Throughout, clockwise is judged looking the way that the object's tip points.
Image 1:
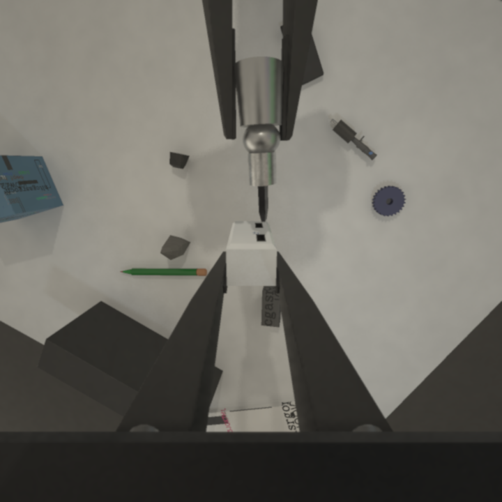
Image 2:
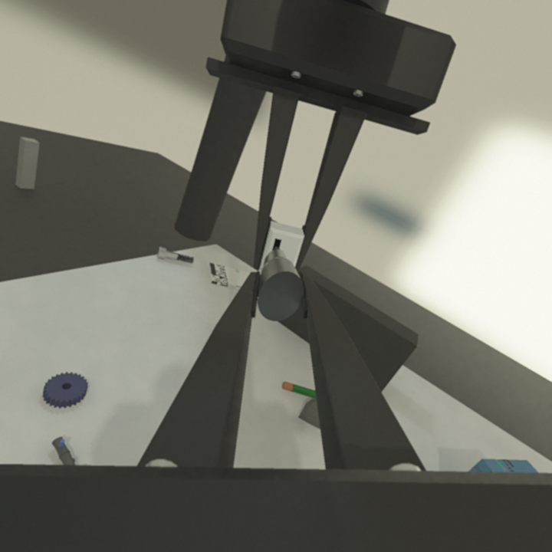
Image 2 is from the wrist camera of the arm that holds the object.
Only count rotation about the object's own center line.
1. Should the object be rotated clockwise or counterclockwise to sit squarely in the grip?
Counterclockwise
